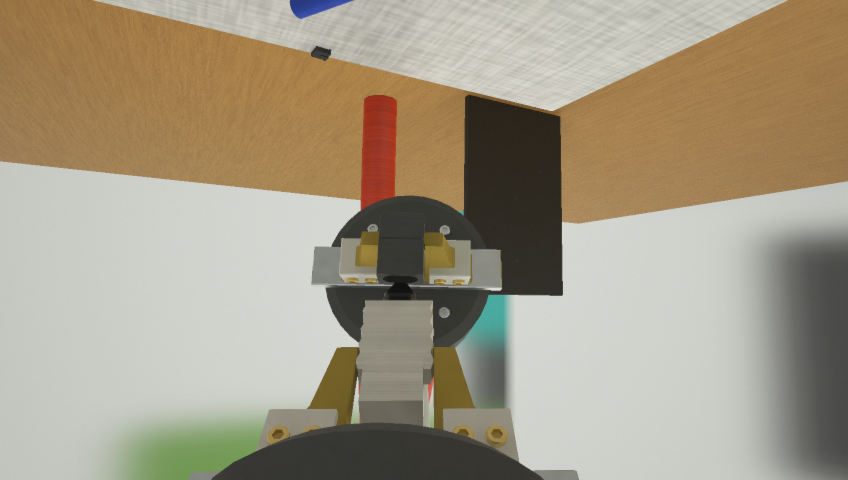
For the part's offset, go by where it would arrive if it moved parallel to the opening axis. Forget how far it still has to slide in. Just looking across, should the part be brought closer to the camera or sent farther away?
closer
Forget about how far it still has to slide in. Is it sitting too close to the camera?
No
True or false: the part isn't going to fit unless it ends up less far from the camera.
True
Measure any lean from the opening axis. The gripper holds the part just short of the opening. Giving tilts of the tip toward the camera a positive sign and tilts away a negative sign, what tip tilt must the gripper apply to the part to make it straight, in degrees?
+32°
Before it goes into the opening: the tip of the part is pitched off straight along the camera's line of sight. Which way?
Away from the lens
